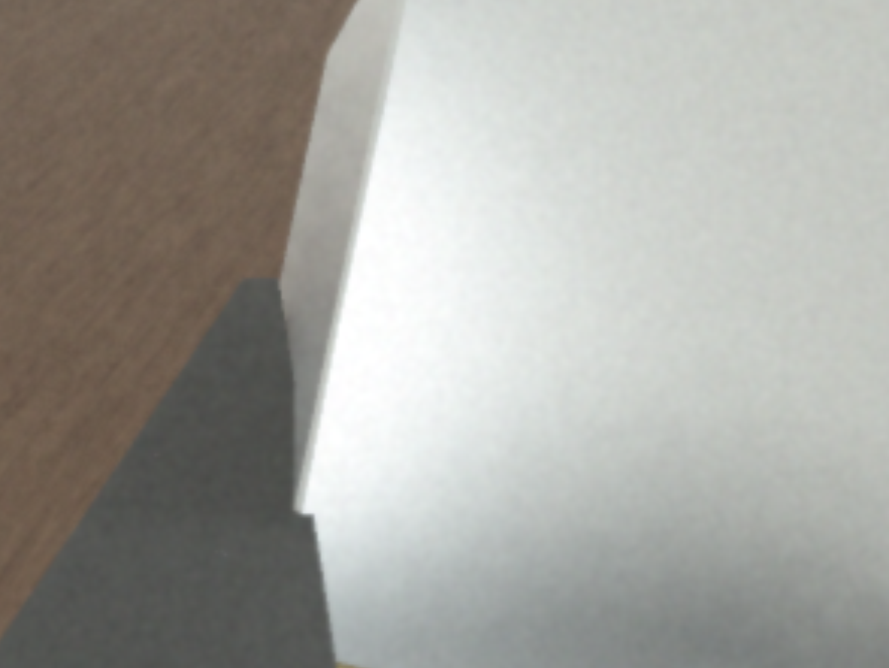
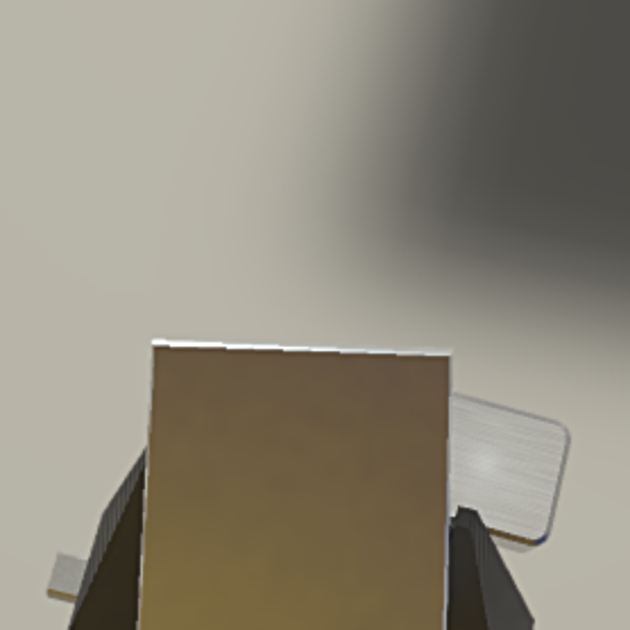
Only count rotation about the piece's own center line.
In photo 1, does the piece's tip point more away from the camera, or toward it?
away
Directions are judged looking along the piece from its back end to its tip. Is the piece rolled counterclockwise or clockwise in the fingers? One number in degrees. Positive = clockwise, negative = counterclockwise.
+11
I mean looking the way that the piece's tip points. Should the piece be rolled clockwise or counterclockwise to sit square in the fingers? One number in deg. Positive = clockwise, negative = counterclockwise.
-11
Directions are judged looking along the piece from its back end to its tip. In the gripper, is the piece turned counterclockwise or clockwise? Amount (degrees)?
clockwise, 11 deg
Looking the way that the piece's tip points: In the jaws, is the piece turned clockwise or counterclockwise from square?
clockwise
